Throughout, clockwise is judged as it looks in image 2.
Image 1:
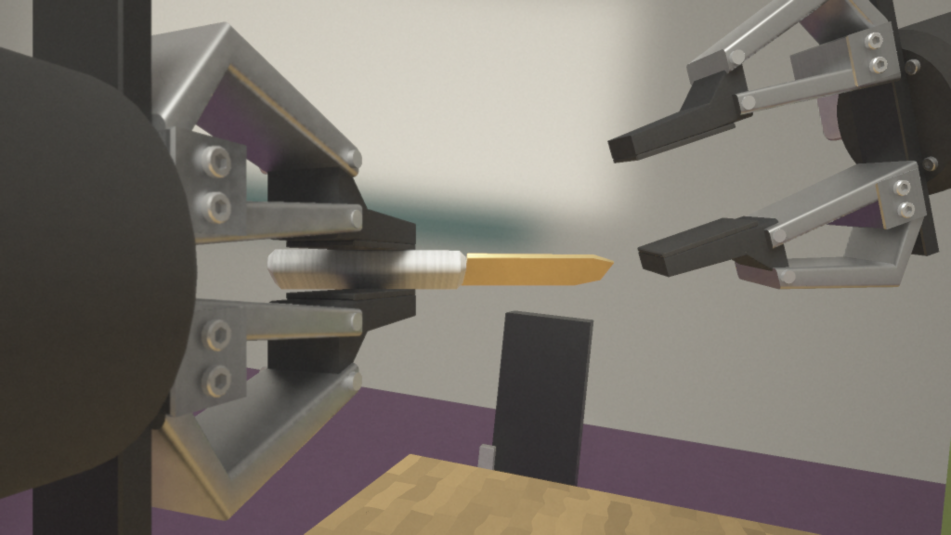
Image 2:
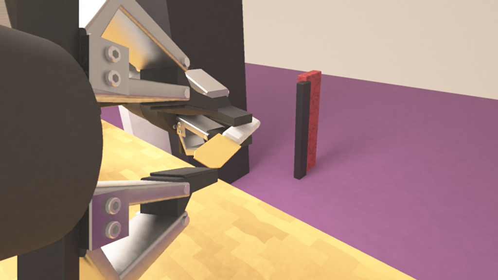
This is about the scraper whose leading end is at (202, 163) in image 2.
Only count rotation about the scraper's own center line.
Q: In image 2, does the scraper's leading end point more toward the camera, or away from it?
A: toward
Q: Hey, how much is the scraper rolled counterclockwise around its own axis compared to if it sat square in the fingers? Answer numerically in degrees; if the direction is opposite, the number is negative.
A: -24
